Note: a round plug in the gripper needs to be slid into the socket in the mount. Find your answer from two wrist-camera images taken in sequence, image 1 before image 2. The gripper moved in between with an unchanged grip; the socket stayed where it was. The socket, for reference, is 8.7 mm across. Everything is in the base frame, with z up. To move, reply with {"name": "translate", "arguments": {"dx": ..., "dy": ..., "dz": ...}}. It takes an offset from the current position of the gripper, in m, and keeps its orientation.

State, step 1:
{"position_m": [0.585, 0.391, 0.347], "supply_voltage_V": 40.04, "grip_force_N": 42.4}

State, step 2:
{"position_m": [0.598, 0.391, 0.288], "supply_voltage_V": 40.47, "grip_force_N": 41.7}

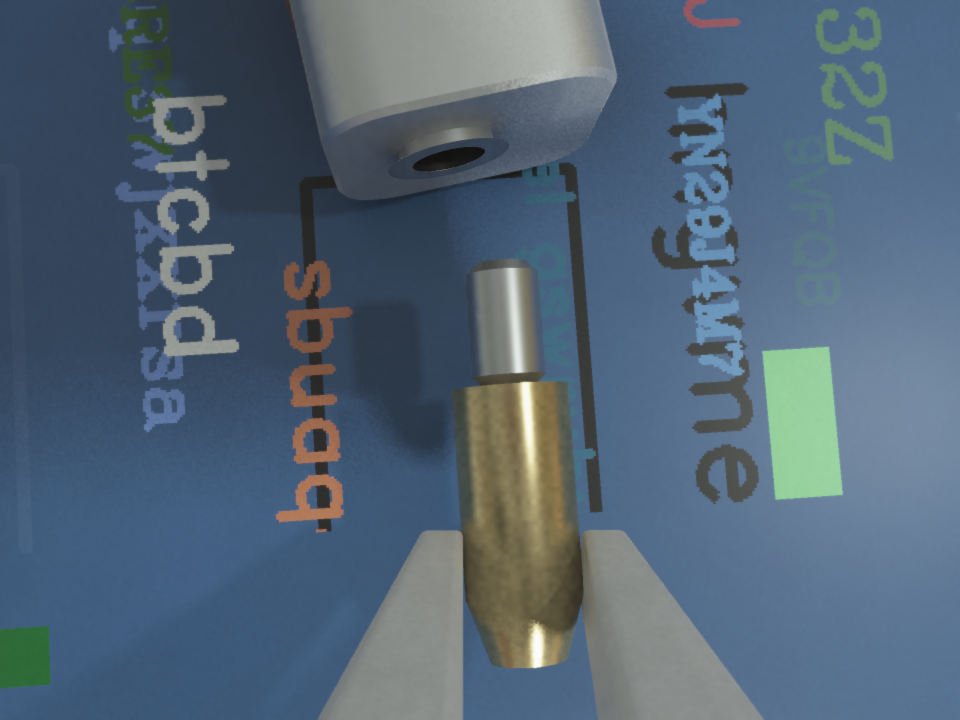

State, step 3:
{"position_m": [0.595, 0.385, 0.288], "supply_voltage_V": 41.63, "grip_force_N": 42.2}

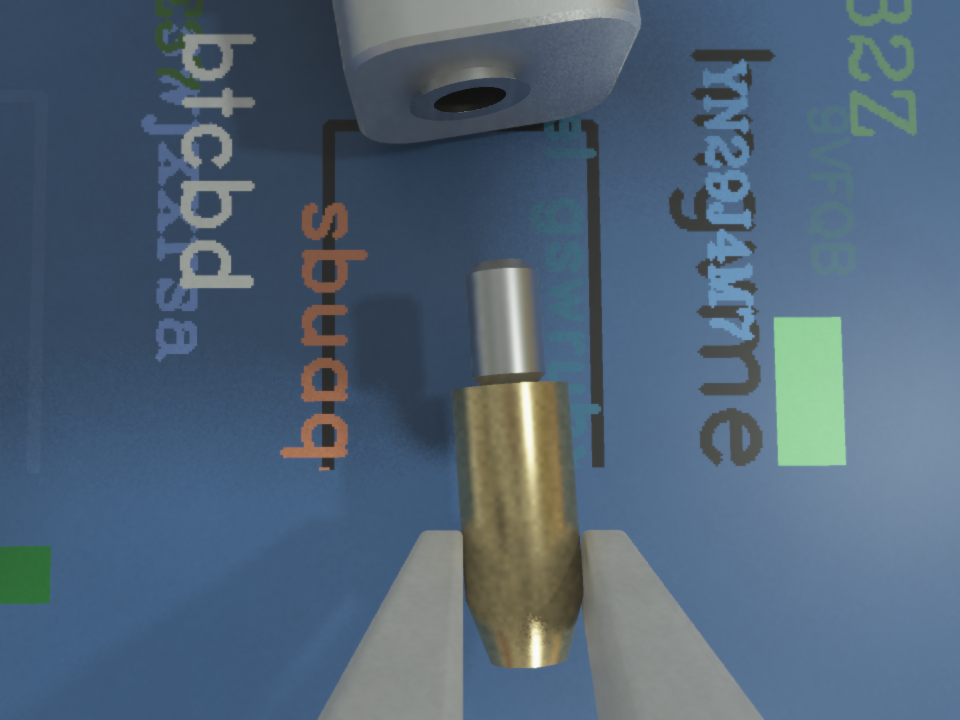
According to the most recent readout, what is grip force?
42.2 N
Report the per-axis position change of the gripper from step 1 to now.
[0.010, -0.006, -0.059]
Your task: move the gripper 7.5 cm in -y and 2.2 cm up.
{"name": "translate", "arguments": {"dx": 0.000, "dy": -0.075, "dz": 0.022}}
